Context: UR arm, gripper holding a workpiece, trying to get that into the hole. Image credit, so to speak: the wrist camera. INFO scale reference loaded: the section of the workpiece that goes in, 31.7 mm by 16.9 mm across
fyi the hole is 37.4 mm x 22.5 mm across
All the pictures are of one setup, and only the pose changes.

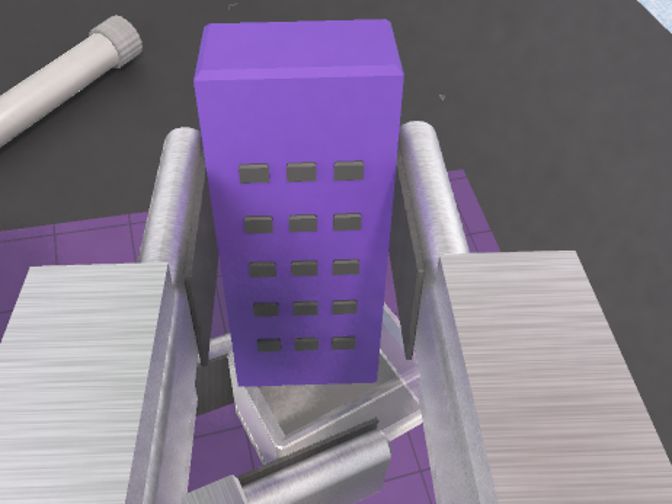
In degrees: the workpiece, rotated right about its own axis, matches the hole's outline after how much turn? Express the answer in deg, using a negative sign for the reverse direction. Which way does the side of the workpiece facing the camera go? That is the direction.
28
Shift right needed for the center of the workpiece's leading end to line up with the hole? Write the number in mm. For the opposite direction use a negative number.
6
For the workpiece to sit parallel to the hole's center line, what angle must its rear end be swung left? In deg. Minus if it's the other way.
0
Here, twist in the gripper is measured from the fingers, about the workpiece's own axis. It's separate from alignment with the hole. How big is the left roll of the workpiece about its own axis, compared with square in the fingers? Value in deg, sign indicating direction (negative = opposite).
0
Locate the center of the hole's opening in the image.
[330, 359]

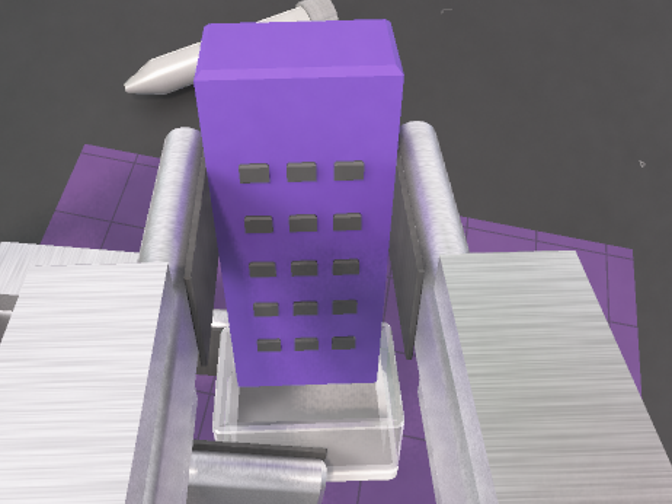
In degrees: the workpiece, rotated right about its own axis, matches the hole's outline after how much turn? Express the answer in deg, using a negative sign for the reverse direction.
0
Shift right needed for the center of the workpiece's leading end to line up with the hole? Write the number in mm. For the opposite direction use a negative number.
0
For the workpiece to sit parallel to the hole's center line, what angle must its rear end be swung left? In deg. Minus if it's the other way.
0
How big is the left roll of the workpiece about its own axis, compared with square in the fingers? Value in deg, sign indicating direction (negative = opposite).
0
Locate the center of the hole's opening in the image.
[307, 373]

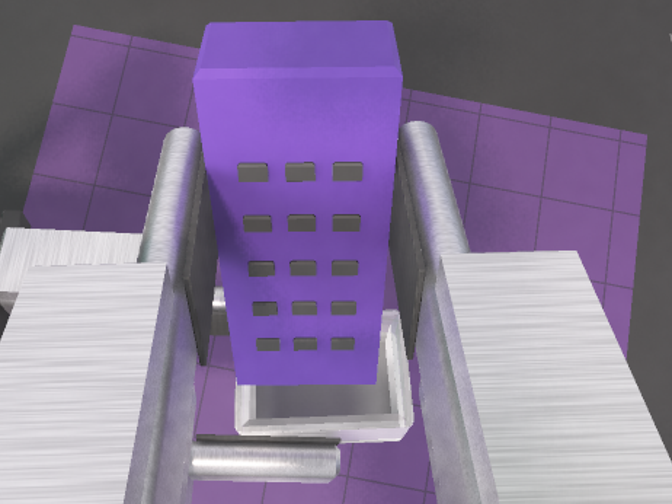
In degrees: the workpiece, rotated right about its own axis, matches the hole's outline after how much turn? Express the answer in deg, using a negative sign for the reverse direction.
2
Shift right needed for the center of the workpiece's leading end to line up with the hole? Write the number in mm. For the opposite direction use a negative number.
4
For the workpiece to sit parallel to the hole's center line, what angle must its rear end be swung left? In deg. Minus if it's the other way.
0
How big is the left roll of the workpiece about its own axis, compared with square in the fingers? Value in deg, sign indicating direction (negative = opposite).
2
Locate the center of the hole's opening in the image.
[322, 368]
